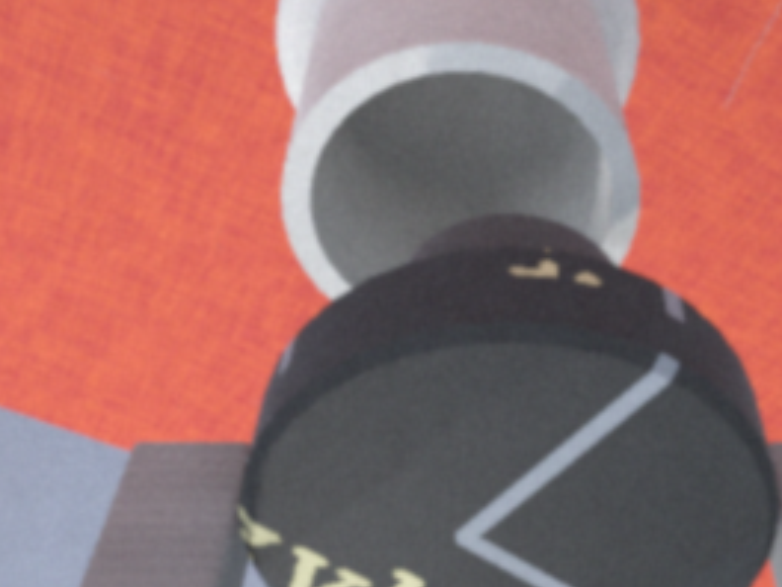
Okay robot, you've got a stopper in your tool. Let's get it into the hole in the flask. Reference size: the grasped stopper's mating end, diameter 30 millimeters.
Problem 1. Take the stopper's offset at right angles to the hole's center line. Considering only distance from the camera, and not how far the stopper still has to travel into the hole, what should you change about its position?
Move it closer to the camera
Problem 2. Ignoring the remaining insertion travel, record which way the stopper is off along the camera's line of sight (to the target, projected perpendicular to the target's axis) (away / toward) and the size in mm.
Away, 6.1 mm
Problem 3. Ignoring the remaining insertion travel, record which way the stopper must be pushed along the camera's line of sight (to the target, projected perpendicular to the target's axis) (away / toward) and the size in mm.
Toward, 6.1 mm
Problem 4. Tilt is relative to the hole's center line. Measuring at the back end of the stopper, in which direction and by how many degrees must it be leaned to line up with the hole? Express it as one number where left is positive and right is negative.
-2°
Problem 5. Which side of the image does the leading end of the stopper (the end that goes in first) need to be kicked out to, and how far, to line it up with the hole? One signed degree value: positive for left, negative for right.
2°
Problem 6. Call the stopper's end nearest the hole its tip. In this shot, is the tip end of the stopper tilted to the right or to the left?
It's tilted to the right.
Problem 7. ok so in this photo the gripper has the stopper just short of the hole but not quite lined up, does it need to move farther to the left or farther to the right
farther to the left
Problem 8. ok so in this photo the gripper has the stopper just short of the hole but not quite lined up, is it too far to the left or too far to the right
too far to the right
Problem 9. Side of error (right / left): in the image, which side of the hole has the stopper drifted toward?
Right
